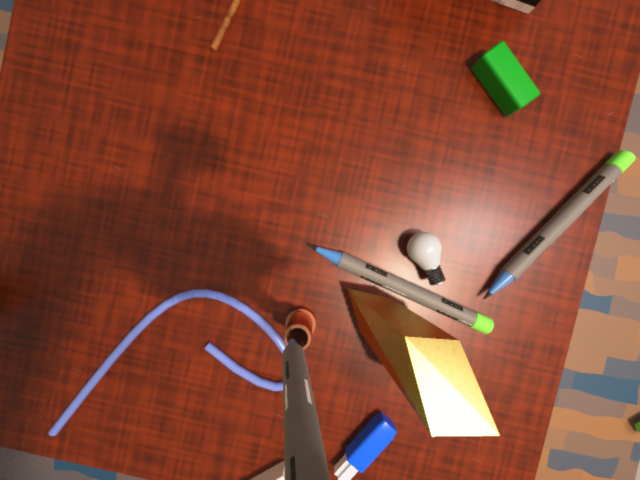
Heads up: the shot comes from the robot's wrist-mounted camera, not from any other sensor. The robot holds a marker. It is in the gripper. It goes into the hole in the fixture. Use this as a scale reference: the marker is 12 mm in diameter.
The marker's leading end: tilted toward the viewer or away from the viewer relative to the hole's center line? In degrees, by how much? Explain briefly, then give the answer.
If it were straight, the marker would be seen about 21° from end-on
It's seen about 20° from end-on
Its back end leans 21 - 20 = 1° toward the viewer, so its leading end points away from the viewer
Answer: 1 deg away
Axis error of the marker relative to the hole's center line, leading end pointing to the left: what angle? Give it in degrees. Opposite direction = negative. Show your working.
Leading end at (291, 338)
50 mm back along its center line: (296, 377)
If it were straight, that would be at (281, 378)
The difference has a component of 14.4 px to the right
At about 2.2 px/mm, that's 14.4 / 2.2 = 6.5 mm
Its back end leans asin(6.5 / 50) = 7° that way, so its leading end points to the left
Answer: 7
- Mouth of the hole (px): (297, 338)
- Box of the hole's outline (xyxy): [286, 327, 308, 348]
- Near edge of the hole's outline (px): (299, 328)
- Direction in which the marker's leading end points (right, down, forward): [-0.14, -0.03, 0.99]
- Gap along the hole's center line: 1.3 mm
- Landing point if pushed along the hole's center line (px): (291, 337)
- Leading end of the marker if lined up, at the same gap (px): (297, 339)
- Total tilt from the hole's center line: 8 deg
